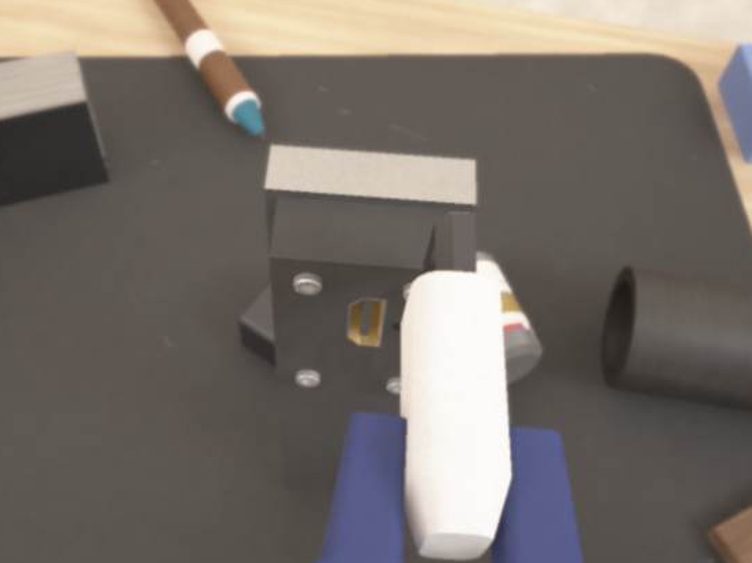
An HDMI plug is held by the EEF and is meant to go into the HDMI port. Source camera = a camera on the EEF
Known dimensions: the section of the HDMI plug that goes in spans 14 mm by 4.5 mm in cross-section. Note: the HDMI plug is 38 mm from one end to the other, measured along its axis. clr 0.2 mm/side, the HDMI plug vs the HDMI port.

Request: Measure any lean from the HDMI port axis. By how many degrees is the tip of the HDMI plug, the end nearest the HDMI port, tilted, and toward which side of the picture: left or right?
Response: 1.9° to the left
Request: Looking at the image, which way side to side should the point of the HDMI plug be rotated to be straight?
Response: Right
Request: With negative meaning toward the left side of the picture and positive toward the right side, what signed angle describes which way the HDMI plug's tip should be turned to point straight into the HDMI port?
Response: +1.9°
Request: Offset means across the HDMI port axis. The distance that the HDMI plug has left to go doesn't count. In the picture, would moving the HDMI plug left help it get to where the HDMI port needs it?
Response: Yes
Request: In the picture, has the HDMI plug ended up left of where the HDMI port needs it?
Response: No
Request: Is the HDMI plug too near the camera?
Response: Yes
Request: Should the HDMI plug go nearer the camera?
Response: No
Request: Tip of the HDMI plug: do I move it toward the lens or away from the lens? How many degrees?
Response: Away from the lens, 1.9°
